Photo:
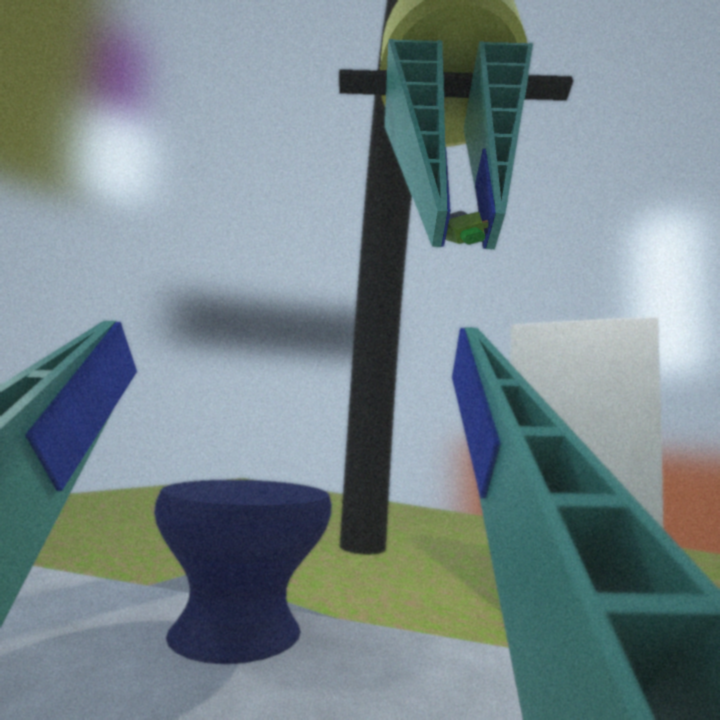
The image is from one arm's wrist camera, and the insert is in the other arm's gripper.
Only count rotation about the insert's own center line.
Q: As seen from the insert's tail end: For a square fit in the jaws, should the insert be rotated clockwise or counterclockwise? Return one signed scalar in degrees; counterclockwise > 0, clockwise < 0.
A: 17.9

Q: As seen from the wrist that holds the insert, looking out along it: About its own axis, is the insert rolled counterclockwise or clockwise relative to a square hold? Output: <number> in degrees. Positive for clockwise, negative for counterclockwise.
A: 17.9
